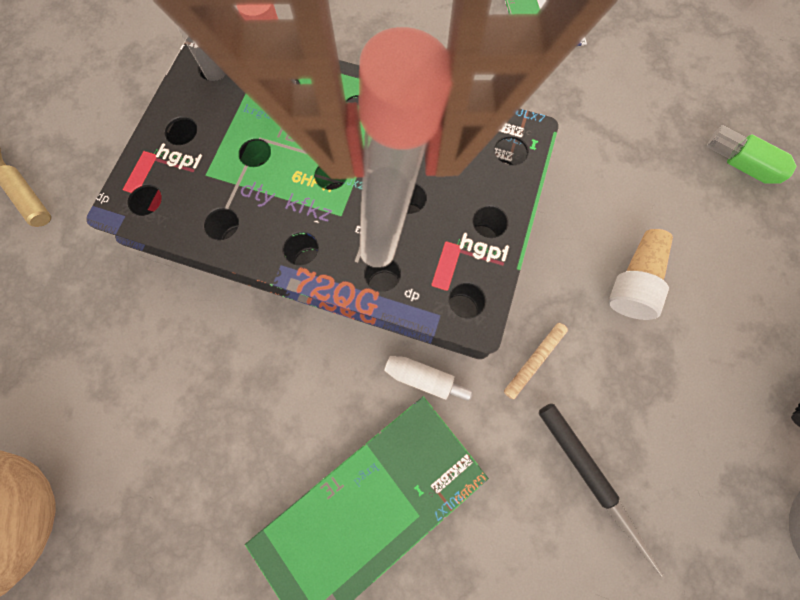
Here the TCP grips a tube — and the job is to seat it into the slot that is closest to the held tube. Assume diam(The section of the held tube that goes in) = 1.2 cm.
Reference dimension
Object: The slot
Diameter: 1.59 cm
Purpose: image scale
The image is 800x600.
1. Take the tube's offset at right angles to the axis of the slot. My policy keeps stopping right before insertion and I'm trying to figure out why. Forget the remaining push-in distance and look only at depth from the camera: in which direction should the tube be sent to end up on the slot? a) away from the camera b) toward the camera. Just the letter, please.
a

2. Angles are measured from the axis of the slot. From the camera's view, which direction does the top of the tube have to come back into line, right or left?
Left

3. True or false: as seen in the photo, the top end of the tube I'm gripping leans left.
False

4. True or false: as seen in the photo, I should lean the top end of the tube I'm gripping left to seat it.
True

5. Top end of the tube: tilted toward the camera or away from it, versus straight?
Toward
